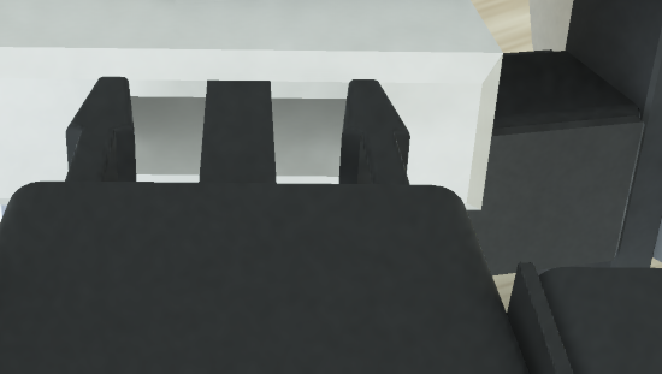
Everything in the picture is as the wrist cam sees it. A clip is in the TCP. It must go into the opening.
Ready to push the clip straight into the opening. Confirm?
No. Move the clip 3.4 mm further from the camera. Then guide it straight in.
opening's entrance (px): [238, 137]
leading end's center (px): [238, 117]
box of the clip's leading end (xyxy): [97, 76, 380, 157]
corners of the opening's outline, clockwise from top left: [86, 95], [391, 99], [384, 177], [91, 174]
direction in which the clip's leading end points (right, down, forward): [0.00, -0.43, 0.90]
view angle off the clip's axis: 27°
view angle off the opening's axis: 28°
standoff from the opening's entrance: 2.7 mm
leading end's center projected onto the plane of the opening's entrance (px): [238, 103]
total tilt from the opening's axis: 0°
